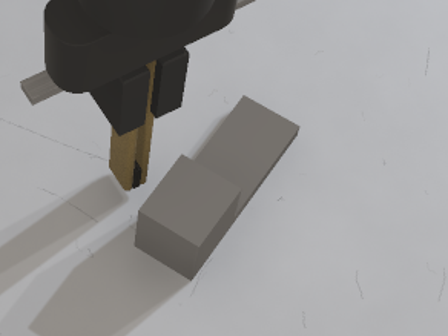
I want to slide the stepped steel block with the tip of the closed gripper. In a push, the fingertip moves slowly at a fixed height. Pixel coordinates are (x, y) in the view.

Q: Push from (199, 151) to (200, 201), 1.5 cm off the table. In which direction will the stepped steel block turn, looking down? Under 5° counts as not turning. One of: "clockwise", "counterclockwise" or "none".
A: none
